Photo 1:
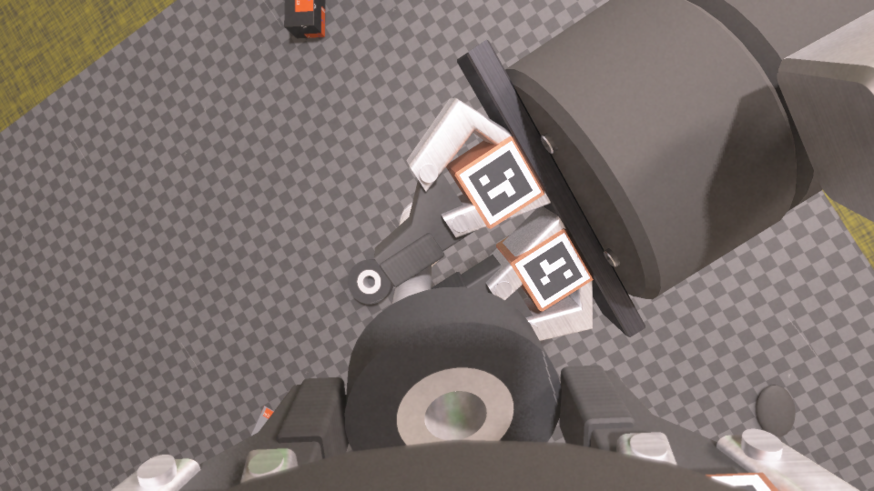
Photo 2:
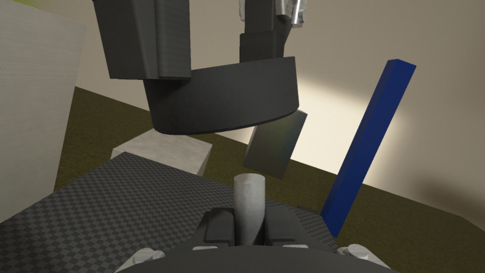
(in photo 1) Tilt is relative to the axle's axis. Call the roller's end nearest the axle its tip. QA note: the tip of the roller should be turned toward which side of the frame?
Right
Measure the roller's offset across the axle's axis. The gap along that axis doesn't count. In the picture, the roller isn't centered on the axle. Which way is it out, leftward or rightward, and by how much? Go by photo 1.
Rightward, 8 mm
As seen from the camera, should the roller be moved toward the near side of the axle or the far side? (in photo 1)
near
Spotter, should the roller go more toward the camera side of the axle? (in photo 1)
Yes
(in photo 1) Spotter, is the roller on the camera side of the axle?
No
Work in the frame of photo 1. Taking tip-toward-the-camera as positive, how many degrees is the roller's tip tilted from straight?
4.4 degrees
